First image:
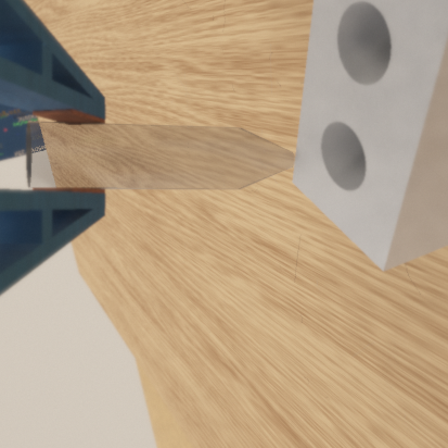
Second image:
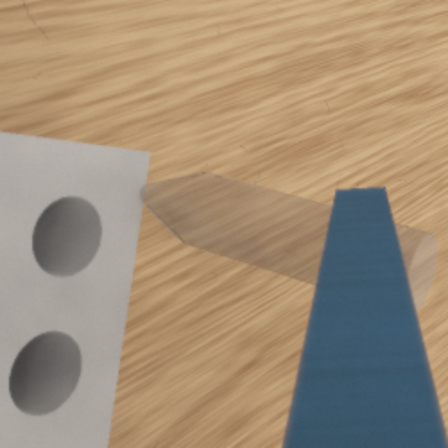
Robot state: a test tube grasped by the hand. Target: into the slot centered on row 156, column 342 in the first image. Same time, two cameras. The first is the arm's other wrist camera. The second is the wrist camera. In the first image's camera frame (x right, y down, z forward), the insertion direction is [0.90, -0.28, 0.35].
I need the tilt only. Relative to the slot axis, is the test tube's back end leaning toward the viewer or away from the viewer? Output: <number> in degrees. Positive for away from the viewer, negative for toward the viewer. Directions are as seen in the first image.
8
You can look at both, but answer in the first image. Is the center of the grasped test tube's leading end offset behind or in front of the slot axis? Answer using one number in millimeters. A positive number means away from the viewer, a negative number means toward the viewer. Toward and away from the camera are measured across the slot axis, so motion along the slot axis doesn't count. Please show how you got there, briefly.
The first image: tip at (291, 159), slot at (342, 156)
The second image: tip at (145, 192), slot at (68, 236)
Let g be the gap along the axis, d the offset away from the first image's camera, and s the offset downward in the first image
s ≈ -2.6 mm
In the first image it looks 11.6 mm out along the axis: 0.82 g + 0.57 d + 0.01 s = 11.6
In the second image it looks -11.4 mm across the axis (down is positive): -0.74 d - 0.67 s = -11.4
Solving: g = 1.8 mm, d = 17.8 mm
=> 17.8
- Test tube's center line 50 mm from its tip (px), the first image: (79, 155)
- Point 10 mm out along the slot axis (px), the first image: (303, 168)
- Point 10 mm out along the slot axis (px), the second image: (99, 242)
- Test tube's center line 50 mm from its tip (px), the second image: (366, 257)
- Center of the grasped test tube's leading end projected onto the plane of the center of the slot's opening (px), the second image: (139, 191)
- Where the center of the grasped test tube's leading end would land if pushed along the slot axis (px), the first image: (298, 157)
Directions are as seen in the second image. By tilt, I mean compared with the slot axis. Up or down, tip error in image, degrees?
Up 6°
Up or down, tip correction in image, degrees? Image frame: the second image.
Down 6°
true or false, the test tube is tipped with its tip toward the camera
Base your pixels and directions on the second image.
true
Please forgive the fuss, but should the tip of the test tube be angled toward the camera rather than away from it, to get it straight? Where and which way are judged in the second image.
No
